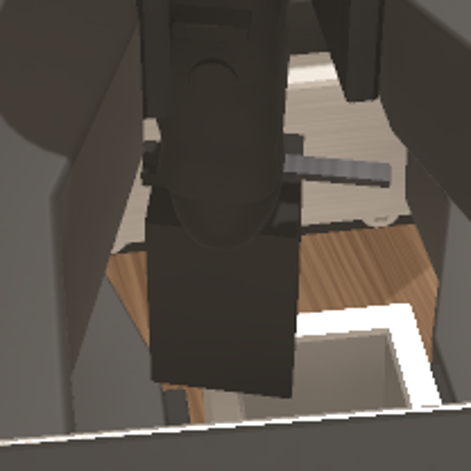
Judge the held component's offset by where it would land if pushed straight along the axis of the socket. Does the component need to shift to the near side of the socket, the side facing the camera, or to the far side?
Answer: near

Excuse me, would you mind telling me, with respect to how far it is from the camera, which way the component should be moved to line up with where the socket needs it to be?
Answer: Nearer the camera

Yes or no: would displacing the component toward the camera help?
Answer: Yes

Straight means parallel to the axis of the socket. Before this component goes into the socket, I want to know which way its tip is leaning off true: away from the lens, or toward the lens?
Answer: Toward the lens

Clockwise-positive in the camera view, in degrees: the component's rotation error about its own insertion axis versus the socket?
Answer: 13.5°

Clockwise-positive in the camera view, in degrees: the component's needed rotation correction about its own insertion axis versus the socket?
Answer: -13.5°

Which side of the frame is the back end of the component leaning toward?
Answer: Right

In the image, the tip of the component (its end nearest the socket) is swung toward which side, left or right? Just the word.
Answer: left

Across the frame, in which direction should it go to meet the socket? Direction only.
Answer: right

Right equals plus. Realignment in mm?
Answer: 8.0 mm

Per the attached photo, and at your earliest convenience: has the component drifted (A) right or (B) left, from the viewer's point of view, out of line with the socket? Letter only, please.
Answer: B
